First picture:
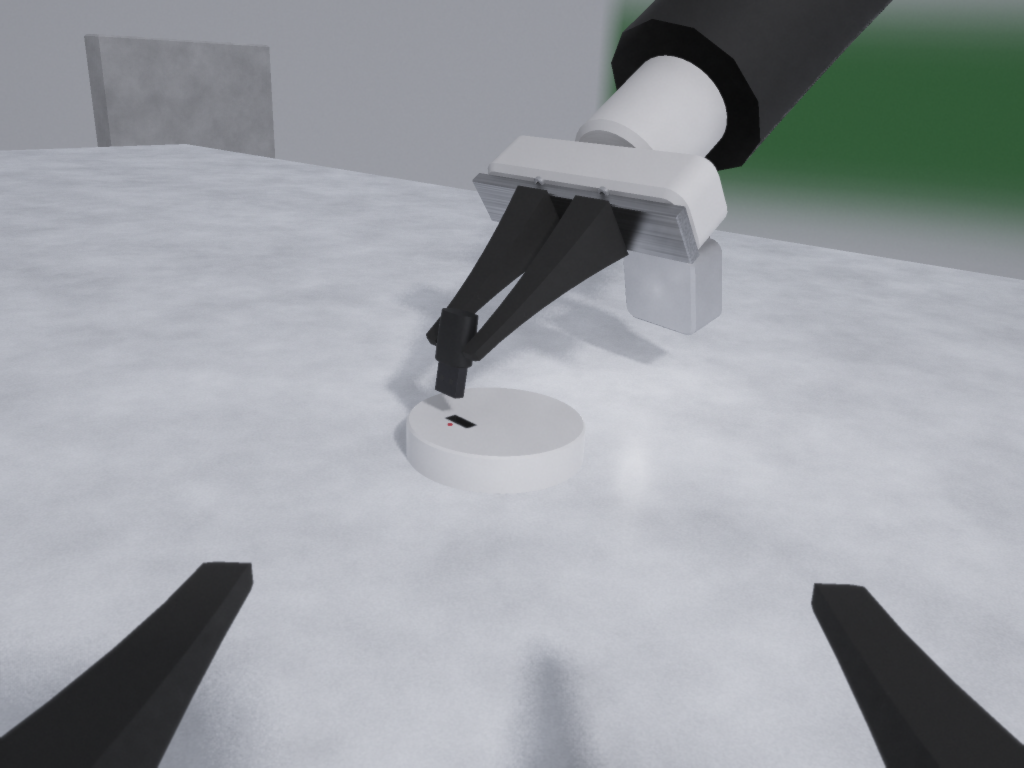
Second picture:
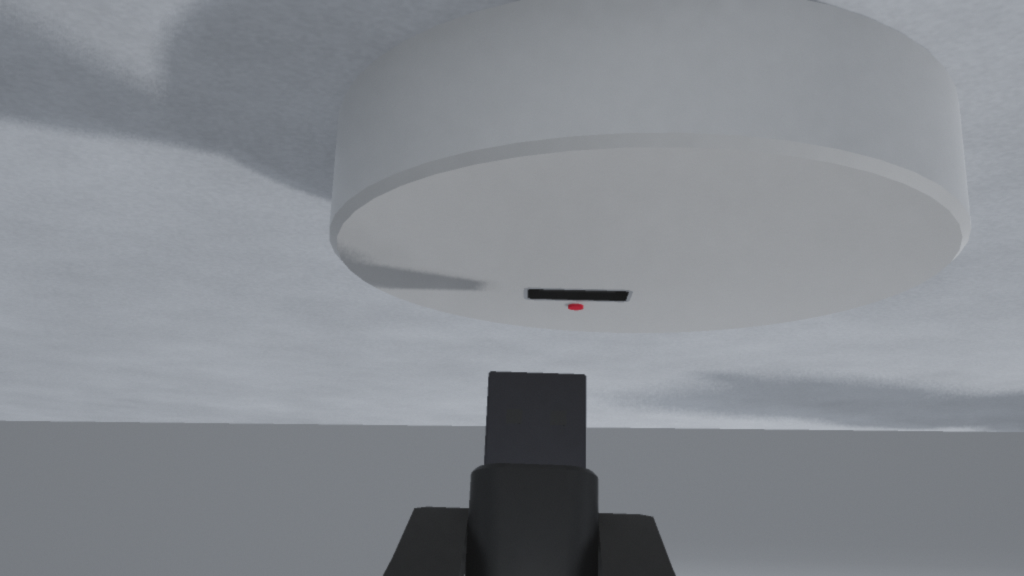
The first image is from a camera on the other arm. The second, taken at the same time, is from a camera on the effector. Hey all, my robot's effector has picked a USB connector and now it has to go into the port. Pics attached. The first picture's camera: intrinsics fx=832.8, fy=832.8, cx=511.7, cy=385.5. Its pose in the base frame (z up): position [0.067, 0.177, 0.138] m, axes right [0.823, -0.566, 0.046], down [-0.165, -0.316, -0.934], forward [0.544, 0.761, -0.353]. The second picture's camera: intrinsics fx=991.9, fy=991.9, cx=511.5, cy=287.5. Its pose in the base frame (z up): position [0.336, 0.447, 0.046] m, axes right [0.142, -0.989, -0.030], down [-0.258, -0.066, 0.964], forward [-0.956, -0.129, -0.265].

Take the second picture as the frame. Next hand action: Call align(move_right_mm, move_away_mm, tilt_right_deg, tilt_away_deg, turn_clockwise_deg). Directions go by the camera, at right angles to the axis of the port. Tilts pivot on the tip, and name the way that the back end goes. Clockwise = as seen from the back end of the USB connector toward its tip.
align(4.8, -2.0, 0, 9, 0)
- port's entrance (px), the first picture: (460, 421)
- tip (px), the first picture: (448, 393)
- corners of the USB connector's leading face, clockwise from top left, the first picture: (434, 389), (443, 388), (463, 398), (454, 399)
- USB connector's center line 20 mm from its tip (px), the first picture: (456, 342)
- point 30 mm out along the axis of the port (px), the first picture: (462, 345)
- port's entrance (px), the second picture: (577, 294)
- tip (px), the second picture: (537, 377)
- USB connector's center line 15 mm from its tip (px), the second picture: (533, 498)
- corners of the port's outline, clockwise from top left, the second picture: (527, 288), (629, 290), (625, 301), (527, 298)
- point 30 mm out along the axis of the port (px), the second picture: (574, 543)
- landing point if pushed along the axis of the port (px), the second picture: (539, 298)
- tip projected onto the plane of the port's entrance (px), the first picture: (448, 418)
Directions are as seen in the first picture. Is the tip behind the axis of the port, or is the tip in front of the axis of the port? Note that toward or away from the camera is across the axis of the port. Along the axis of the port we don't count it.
behind
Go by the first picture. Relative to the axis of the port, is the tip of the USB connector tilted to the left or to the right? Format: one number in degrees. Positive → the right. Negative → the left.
-6
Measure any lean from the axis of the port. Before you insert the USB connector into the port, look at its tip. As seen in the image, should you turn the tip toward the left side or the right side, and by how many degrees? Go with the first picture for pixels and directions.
The right side, 6 degrees
